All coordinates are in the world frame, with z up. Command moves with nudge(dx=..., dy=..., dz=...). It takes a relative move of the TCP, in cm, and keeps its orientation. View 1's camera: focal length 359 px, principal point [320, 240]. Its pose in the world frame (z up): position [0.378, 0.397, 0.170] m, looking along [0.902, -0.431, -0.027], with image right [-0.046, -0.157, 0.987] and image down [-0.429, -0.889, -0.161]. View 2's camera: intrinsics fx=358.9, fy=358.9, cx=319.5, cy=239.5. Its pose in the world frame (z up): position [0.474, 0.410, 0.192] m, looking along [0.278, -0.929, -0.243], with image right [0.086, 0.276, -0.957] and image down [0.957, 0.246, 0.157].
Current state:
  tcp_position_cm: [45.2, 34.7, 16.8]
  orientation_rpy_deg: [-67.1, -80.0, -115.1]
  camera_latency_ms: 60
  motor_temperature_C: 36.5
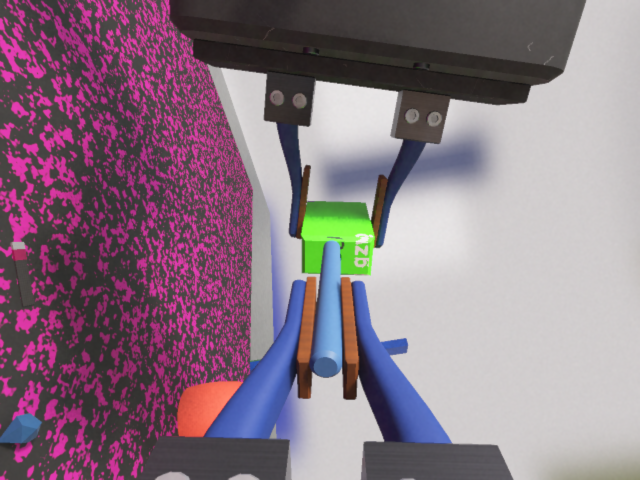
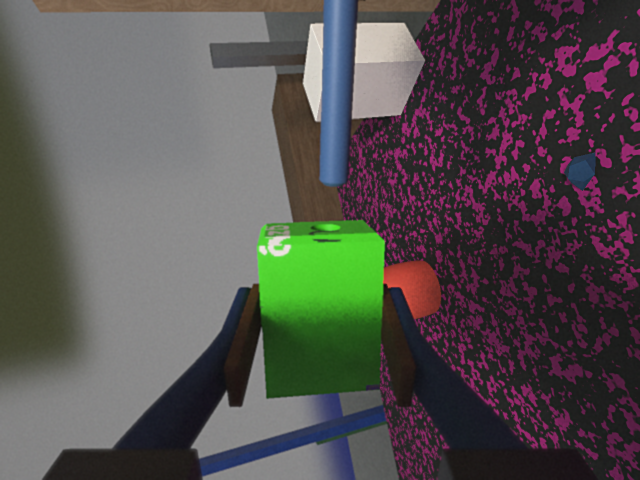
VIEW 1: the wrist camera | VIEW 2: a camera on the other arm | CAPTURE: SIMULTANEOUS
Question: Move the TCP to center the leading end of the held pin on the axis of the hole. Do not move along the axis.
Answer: nudge(dx=0.0, dy=-1.0, dz=-0.1)
